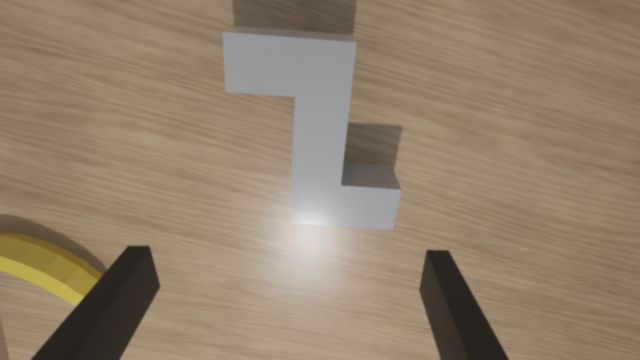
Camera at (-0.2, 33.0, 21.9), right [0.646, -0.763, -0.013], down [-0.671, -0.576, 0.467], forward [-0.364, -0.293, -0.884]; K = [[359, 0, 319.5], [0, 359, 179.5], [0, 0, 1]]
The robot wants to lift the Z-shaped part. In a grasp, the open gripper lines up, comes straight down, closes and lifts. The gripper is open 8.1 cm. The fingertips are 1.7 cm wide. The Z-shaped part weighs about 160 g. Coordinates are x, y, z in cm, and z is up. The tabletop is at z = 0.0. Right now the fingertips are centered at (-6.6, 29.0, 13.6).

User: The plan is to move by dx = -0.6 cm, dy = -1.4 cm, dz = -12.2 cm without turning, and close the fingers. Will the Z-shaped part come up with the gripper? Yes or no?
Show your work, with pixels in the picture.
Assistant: Open fingertips: (253, 150) and (383, 152)
Their height above the table: 1.4 cm
Way in: clear.
The fingers overlap it by 2.0 cm from their tips.
Width at the pads: 2.9 cm
Once gripped, the pads press on it head-on.
Weight: about 160 g
Center of mass: (319, 133), 1.3 cm horizontally from the middle of where it's gripped
The pads can hold that.
Answer: Yes

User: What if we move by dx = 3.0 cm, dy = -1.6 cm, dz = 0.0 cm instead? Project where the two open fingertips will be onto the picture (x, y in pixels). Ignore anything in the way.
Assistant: (254, 234) and (538, 238)
